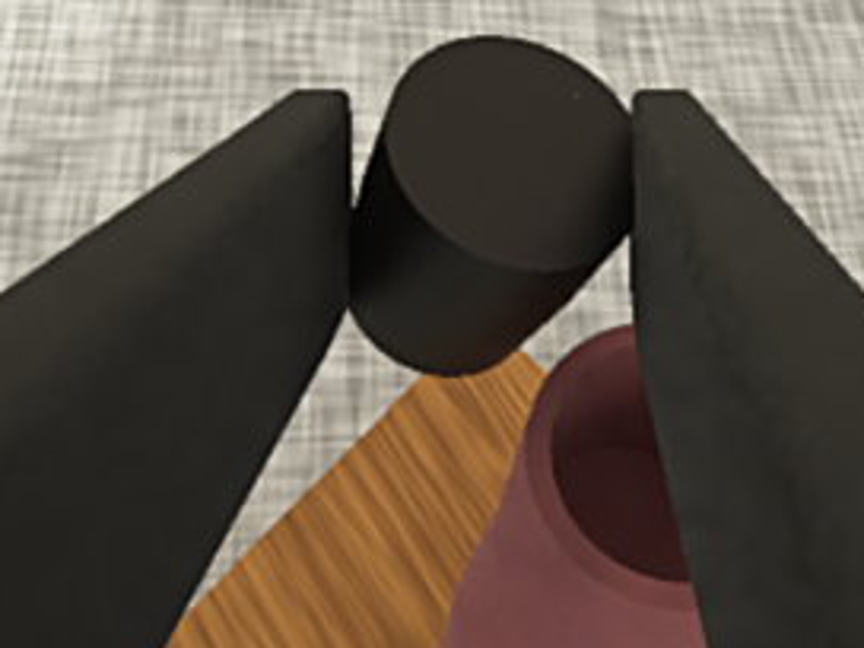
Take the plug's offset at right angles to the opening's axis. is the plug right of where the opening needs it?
no
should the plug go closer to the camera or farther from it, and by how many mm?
closer to the camera, 8 mm
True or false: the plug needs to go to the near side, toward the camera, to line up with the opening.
True
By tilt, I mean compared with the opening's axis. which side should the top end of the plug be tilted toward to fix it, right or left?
left
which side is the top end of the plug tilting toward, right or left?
right
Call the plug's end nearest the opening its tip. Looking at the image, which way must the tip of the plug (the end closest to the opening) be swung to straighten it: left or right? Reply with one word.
right
